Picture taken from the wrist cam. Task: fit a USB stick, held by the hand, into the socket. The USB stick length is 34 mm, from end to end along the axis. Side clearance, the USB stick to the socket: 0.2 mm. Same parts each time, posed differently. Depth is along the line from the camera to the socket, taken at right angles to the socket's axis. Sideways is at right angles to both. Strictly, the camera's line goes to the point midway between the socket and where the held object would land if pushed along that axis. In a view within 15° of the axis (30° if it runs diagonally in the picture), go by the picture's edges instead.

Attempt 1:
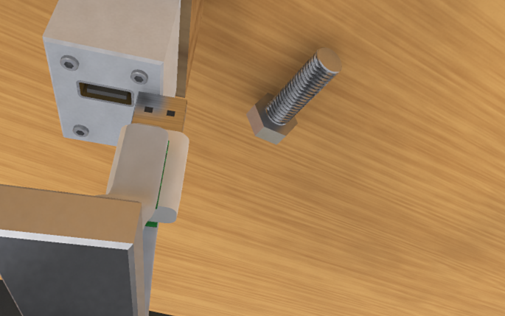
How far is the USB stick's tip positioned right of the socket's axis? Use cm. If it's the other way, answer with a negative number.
1.3
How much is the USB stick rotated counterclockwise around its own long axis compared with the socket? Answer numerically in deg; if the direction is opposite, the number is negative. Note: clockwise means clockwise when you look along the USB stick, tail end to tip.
0
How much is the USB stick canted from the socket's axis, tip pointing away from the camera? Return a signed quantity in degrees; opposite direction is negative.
0
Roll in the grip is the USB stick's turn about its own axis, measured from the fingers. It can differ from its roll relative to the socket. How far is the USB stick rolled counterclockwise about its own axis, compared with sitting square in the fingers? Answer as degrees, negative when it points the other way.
0

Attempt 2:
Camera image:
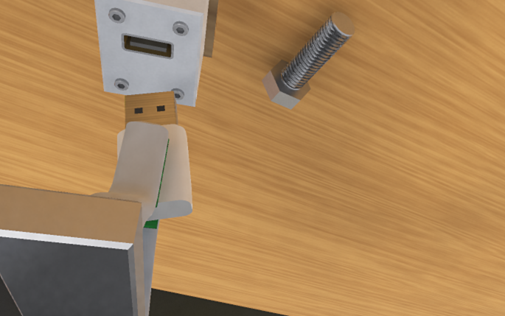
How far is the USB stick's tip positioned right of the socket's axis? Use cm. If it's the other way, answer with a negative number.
0.4
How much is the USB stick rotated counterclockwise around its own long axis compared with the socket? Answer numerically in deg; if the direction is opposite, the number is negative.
11
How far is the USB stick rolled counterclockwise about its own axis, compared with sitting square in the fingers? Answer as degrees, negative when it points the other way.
11

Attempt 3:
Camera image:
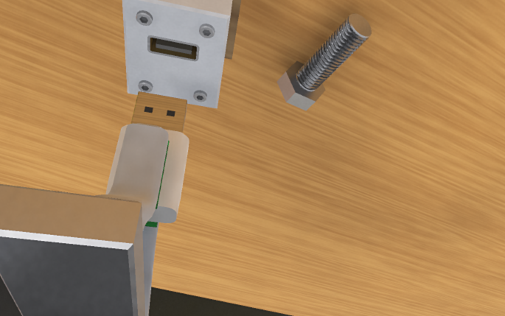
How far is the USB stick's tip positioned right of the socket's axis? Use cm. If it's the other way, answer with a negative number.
0.0
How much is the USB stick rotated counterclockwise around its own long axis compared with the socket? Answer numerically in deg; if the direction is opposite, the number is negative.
0
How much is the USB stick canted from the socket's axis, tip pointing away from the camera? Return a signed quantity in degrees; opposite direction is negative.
0
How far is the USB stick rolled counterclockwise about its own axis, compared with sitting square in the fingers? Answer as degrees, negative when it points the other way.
0

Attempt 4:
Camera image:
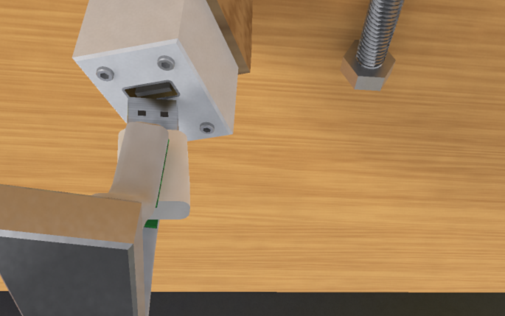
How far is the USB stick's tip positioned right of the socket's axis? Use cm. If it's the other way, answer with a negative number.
0.1
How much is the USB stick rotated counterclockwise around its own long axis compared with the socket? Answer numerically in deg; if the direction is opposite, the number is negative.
-28
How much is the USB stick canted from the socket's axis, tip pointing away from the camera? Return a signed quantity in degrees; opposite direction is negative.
7
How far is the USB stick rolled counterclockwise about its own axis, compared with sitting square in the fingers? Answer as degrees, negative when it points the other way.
-1

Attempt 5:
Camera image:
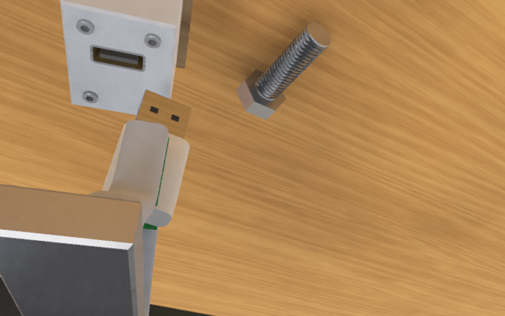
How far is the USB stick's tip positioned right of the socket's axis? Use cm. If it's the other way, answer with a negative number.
1.4
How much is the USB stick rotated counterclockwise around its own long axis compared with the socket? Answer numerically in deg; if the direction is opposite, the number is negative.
-13
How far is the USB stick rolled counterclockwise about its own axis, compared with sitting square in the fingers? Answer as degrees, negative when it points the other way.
-15

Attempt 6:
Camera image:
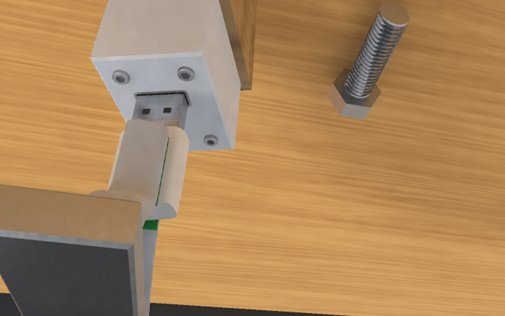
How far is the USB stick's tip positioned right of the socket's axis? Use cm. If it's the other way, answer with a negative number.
0.0
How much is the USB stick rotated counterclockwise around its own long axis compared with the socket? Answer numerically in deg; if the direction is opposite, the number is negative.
0
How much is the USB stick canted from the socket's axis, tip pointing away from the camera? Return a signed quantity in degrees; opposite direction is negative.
0
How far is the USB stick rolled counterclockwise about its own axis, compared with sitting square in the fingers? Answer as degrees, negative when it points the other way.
19

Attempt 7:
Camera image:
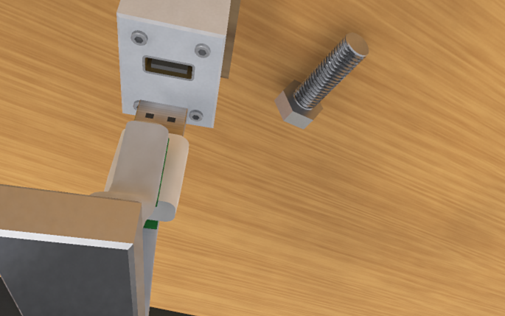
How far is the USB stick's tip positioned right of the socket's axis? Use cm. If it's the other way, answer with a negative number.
0.1
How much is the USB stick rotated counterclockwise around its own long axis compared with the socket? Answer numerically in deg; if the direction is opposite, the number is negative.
0
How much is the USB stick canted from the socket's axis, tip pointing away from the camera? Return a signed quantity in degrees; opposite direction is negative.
6
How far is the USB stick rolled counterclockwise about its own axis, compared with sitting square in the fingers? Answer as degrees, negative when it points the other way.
0

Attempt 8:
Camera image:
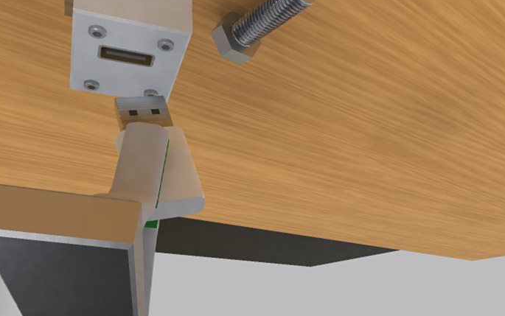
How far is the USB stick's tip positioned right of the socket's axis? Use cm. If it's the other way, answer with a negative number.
0.3
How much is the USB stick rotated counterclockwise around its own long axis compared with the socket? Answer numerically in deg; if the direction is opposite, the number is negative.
4
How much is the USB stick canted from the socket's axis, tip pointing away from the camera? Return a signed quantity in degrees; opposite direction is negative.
16
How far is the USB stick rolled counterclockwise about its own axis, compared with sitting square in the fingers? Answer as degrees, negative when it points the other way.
-4
